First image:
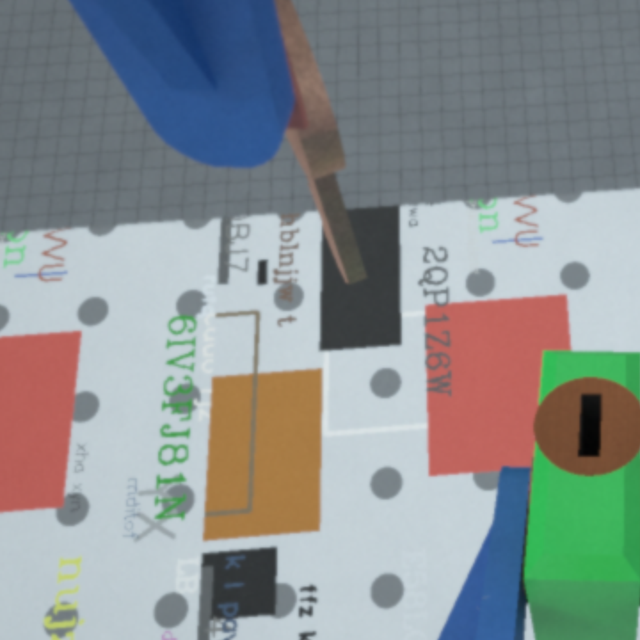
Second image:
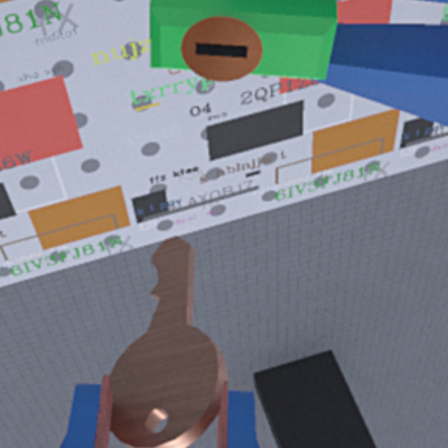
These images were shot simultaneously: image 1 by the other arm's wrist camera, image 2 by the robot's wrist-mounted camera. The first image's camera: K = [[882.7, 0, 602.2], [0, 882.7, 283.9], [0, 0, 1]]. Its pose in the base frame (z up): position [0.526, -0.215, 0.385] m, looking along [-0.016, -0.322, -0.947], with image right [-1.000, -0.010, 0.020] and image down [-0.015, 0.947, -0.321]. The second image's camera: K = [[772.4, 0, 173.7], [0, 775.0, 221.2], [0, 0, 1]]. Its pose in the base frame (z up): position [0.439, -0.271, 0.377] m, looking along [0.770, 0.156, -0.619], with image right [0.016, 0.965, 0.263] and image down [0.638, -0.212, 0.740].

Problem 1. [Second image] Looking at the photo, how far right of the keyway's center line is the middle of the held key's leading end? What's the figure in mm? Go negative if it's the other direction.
-5.1

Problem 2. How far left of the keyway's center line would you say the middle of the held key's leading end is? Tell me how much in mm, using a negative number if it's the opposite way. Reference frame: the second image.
5.1

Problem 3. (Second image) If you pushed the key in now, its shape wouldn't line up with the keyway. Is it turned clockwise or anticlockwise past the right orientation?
It's turned anticlockwise past it.

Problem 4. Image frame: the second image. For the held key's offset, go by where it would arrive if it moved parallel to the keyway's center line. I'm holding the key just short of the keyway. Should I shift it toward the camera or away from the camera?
I should shift it toward the camera.

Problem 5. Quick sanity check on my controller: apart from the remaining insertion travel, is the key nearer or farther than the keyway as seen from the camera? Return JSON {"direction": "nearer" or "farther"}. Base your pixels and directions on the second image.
{"direction": "farther"}

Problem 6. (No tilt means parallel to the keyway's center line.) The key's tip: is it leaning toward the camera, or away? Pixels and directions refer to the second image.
away

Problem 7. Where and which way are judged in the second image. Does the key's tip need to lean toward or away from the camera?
It needs to lean toward the camera.

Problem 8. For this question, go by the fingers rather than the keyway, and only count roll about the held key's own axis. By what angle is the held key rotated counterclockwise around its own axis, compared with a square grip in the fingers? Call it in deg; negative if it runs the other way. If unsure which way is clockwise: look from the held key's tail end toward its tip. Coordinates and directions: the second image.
30.5

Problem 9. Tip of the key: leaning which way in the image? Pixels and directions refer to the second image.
Left

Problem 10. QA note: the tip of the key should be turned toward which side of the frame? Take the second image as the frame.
Right
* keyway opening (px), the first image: [590, 424]
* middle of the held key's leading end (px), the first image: [350, 270]
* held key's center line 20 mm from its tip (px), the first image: [308, 143]
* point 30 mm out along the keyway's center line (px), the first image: [587, 273]
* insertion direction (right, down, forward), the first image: [0.00, 0.64, 0.77]
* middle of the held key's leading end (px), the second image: [173, 240]
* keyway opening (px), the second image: [221, 50]
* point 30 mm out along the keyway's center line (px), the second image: [210, 176]
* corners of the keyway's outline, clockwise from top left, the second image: [195, 42], [248, 45], [247, 58], [195, 54]
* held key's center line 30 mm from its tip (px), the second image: [164, 385]
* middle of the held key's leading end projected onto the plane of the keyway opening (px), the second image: [183, 154]
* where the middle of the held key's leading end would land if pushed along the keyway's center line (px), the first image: [387, 378]

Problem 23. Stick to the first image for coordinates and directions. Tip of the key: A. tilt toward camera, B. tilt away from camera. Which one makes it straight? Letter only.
A
